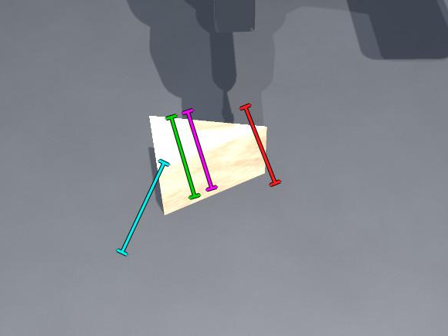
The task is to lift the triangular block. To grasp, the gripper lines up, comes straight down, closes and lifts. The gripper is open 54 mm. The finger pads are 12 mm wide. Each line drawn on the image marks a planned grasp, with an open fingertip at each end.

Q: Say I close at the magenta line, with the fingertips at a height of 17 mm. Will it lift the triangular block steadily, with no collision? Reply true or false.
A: true
